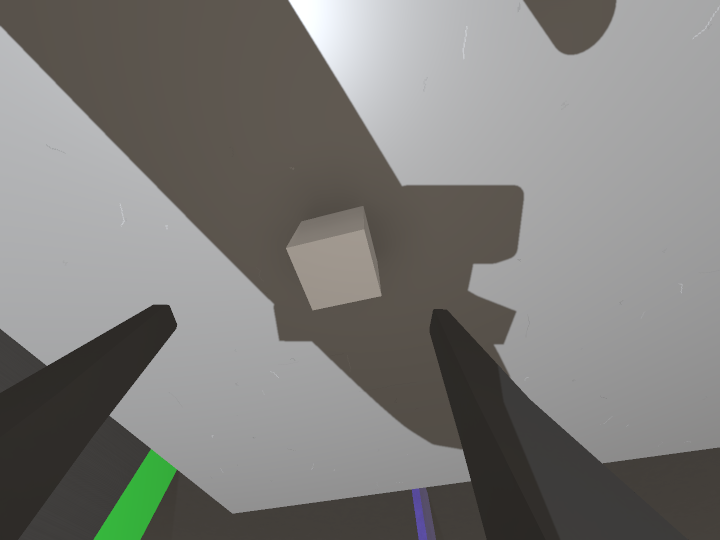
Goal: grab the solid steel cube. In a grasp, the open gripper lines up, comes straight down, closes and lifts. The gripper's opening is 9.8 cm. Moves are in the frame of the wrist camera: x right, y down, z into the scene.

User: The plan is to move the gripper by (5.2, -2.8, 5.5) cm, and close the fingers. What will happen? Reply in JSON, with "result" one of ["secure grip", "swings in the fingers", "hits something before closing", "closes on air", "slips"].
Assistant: {"result": "hits something before closing"}

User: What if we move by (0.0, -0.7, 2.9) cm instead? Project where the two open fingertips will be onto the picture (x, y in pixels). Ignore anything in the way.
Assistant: (214, 290) and (415, 293)

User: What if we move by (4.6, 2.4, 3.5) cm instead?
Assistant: (310, 350) and (502, 353)
